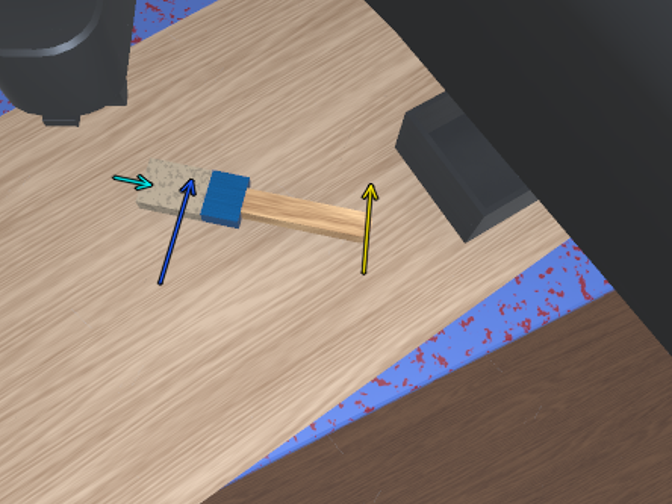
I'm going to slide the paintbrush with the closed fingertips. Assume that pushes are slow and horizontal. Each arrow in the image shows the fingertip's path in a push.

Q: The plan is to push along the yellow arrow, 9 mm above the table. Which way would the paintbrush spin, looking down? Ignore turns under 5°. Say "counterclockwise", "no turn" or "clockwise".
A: counterclockwise
